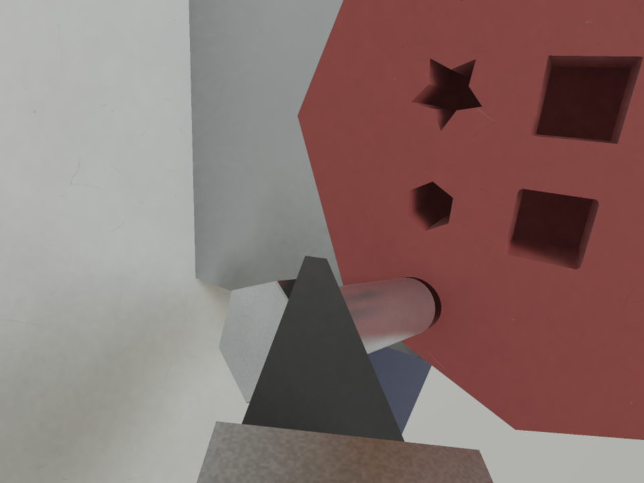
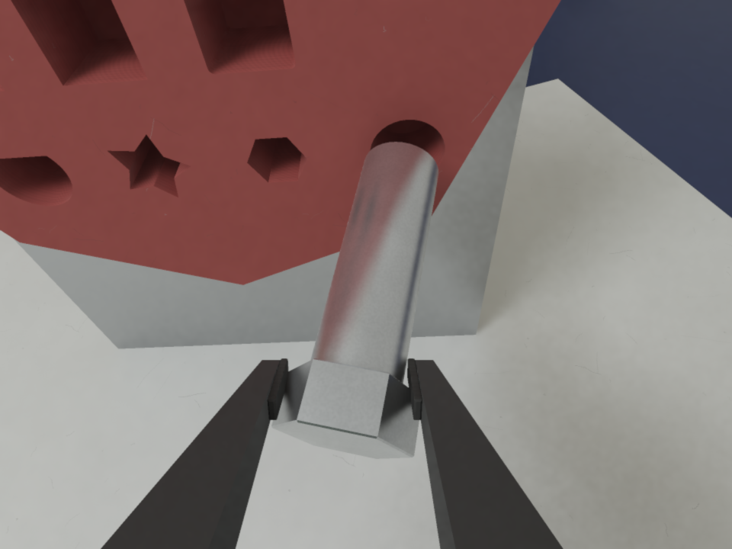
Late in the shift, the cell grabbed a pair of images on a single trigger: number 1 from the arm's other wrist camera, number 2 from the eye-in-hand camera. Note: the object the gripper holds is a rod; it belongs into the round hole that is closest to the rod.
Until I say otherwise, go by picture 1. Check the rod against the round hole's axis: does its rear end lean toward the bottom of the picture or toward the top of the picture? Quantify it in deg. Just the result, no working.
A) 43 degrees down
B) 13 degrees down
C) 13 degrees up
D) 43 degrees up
C
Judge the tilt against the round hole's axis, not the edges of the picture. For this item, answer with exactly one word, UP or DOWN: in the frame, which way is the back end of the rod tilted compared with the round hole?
UP
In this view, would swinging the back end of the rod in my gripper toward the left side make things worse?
Yes
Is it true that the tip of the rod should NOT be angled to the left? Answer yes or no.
no
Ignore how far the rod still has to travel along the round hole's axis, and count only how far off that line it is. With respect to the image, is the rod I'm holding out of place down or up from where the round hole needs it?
up
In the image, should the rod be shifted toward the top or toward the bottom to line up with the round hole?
Toward the bottom
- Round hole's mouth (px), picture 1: (413, 303)
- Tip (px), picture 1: (407, 306)
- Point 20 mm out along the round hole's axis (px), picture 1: (400, 318)
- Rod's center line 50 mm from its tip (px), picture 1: (354, 319)
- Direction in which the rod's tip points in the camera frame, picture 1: [0.61, 0.01, 0.80]
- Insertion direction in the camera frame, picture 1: [0.50, -0.24, 0.83]
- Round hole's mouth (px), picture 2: (407, 152)
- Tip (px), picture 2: (400, 169)
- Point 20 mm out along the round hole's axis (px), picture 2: (410, 184)
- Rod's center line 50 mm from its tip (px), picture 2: (376, 279)
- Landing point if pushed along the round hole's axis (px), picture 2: (399, 152)
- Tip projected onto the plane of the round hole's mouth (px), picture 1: (414, 298)
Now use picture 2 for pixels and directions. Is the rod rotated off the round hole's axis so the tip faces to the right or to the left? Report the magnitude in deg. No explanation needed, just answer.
Right, 13 degrees
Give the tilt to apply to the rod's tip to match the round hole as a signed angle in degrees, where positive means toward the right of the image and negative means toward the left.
-13°
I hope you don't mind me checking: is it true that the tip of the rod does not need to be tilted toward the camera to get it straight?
Yes
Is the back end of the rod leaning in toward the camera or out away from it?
away
